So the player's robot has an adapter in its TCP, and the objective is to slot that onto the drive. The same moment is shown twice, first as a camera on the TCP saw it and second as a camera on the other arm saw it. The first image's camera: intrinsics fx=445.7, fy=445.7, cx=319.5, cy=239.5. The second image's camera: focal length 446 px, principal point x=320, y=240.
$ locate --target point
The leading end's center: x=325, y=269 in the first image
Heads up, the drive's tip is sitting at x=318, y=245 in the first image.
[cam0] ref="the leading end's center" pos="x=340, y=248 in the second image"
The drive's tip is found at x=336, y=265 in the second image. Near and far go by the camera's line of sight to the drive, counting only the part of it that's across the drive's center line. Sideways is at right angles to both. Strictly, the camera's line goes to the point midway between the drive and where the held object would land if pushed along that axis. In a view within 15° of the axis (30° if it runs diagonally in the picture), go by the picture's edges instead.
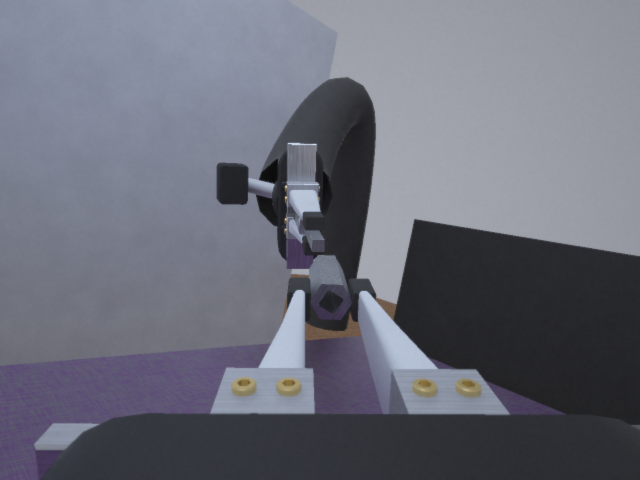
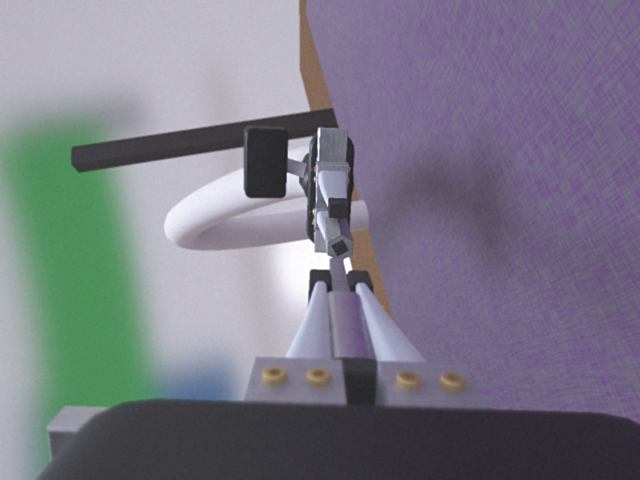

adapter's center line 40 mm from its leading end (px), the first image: x=330, y=299
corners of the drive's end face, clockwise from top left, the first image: x=312, y=239, x=324, y=239, x=324, y=251, x=312, y=251
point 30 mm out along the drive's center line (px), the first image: x=326, y=261
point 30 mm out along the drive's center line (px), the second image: x=333, y=248
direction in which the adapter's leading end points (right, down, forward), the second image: [0.02, 0.31, -0.95]
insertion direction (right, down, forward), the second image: [0.01, 0.23, -0.97]
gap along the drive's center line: 30.5 mm
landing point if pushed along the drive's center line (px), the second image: x=343, y=265
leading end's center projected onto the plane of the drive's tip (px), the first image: x=318, y=252
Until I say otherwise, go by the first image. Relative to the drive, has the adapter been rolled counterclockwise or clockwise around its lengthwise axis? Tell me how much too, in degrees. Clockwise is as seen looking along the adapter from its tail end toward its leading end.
clockwise, 31°
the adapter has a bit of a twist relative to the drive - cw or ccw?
cw
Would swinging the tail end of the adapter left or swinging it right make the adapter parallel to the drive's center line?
right
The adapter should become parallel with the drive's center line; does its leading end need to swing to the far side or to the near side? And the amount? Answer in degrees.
near side, 3°
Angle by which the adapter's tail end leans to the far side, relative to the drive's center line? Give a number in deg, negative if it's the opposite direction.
-3
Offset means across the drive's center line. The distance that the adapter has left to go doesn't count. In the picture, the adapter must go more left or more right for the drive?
More right
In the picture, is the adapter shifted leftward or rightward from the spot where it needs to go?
It's shifted leftward.
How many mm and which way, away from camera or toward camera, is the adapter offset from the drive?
2.9 mm away from the camera.
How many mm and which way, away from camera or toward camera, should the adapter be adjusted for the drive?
2.9 mm toward the camera.
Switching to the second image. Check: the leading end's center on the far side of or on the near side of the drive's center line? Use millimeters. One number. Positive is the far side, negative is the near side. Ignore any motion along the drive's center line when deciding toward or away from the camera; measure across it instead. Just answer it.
+0.6
